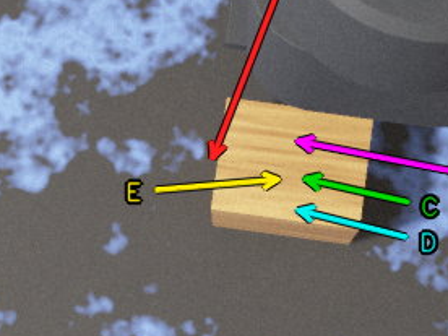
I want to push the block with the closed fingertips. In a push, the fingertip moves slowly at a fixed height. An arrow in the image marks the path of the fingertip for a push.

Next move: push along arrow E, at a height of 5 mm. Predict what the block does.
It slides along with almost no turn.
